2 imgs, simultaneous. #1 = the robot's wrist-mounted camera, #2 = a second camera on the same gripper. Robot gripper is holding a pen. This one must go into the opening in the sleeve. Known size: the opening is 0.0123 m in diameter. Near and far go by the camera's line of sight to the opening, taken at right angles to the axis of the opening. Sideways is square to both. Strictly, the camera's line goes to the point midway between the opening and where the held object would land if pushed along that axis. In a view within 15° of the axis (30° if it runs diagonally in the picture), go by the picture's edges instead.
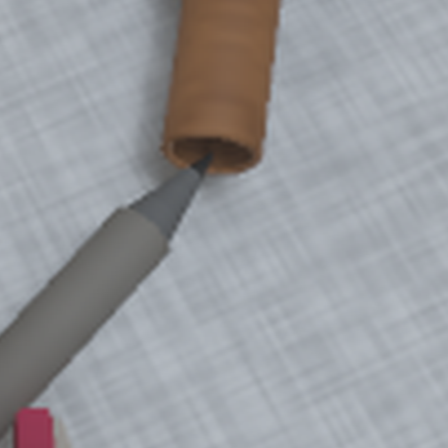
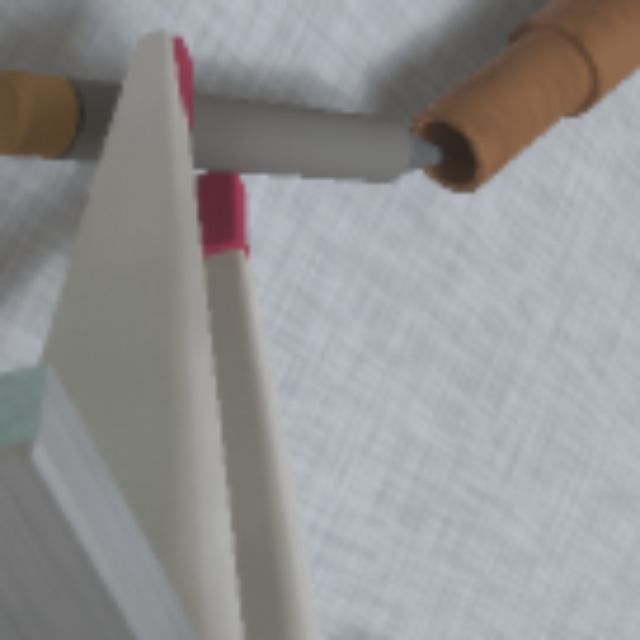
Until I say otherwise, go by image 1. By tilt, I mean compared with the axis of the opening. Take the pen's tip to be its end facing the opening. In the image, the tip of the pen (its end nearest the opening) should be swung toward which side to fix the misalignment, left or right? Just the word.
left
